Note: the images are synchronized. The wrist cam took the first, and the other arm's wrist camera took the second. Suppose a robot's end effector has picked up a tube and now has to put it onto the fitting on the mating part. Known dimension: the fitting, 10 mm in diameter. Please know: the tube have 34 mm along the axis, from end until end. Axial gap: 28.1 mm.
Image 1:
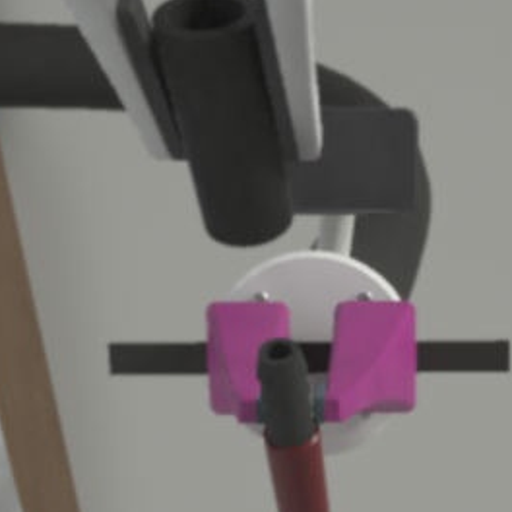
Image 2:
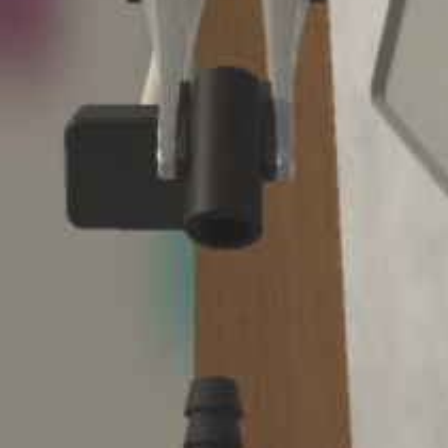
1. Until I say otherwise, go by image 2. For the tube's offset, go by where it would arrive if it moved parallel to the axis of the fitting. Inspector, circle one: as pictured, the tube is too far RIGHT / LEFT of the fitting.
Right
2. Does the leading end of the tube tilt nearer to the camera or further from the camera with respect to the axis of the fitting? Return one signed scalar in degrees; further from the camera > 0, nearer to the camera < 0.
-3
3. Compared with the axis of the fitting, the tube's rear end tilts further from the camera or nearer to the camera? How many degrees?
Further, 3°
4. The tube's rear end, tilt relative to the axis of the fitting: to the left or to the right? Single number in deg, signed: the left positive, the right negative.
-1
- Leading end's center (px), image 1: (249, 220)
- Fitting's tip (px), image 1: (278, 351)
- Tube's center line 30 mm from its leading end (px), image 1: (212, 42)
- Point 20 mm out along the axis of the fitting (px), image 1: (264, 264)
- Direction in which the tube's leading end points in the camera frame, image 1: [0.02, 0.65, 0.76]
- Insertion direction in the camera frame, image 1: [0.00, 0.69, 0.72]
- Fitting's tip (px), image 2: (213, 383)
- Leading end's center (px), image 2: (223, 231)
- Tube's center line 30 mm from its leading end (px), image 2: (226, 103)
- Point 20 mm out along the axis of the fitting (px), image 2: (214, 274)
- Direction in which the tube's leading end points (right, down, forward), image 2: [-0.07, 0.78, -0.62]
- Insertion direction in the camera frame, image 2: [-0.05, 0.82, -0.57]
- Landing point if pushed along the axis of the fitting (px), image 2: (223, 382)
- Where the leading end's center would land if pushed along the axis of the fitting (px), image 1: (270, 347)
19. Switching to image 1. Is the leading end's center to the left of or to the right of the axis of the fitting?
Left
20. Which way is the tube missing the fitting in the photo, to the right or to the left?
It's missing it to the left.
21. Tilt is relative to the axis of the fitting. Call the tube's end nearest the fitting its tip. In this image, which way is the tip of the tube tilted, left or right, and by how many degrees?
Right, 2 degrees
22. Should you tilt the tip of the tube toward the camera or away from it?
toward
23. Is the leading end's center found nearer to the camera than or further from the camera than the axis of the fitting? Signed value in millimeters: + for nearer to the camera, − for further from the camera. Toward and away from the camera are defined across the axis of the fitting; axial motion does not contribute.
-1.2
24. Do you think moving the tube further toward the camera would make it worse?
No
